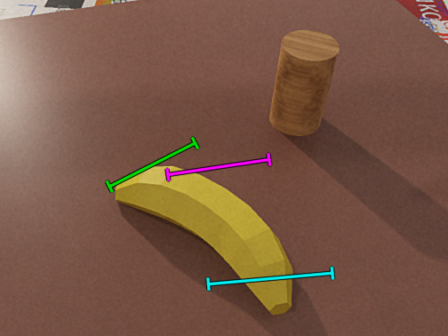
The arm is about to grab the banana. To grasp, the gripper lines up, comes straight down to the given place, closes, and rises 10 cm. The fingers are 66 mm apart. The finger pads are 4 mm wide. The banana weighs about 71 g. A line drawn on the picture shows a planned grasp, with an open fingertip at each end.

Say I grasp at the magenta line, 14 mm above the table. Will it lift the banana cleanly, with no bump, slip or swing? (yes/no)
no
